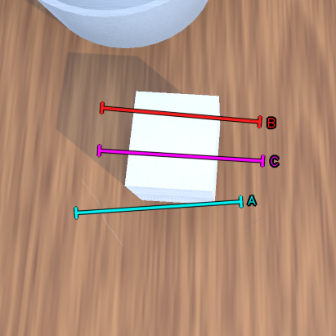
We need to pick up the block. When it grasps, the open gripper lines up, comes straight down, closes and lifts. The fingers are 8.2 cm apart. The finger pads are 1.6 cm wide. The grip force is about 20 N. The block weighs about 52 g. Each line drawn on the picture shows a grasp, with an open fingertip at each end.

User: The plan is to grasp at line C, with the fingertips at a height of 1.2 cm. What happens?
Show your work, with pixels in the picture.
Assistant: Open fingertips: [99, 150] and [262, 160]
Way in: clear.
The fingers overlap it by 2.3 cm from their tips.
Width at the pads: 3.7 cm
Once gripped, the pads press on it head-on.
Weight: about 52 g
Center of mass: [177, 151], 0.1 cm horizontally from the middle of where it's gripped
The pads can hold that.
Answer: It's held firmly, and lifts cleanly.
